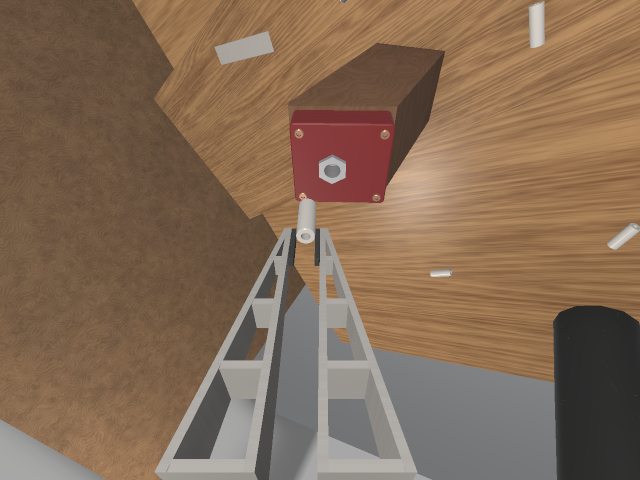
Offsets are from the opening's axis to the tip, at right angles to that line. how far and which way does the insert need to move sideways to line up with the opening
12.3 mm right
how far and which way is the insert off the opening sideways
12.3 mm left
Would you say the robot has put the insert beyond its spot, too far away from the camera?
Yes
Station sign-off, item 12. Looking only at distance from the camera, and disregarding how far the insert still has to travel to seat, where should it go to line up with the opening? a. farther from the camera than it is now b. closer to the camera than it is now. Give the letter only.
b
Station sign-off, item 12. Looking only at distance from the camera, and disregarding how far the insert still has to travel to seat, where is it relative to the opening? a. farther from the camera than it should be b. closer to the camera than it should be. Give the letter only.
a
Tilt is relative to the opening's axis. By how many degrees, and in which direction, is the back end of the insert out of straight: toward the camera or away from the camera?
6°, toward the camera
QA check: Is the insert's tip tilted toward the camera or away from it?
The tip is tilted 6° away from the camera.
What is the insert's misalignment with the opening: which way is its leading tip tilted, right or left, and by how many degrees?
Left, 2 degrees
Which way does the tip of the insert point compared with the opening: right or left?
Left
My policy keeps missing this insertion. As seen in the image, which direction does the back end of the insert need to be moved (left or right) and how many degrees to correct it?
Left, 2 degrees
